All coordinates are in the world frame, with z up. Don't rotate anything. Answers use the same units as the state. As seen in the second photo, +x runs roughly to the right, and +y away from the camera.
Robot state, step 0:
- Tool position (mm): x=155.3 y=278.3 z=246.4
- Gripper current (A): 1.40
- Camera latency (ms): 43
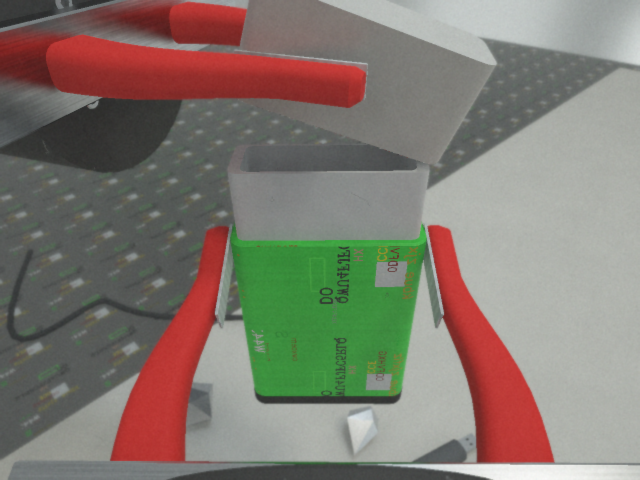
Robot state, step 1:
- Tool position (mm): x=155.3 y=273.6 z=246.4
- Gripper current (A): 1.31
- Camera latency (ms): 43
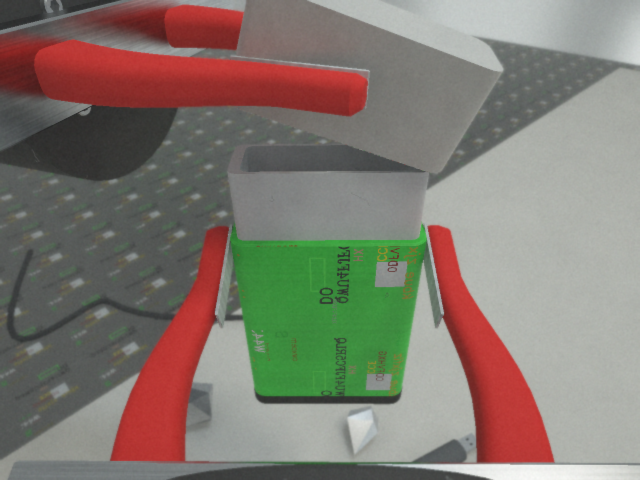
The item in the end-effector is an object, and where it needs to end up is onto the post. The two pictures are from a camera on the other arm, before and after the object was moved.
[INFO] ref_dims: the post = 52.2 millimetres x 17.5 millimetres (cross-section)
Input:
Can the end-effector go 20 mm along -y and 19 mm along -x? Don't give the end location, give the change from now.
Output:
x=-19.0 y=-20.0 z=0.0
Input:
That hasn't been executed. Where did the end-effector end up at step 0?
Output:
x=155.3 y=278.3 z=246.4
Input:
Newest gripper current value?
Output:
1.31 A
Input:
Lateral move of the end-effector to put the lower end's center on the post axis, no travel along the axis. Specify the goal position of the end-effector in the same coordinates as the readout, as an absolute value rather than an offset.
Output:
x=152.3 y=273.1 z=246.4
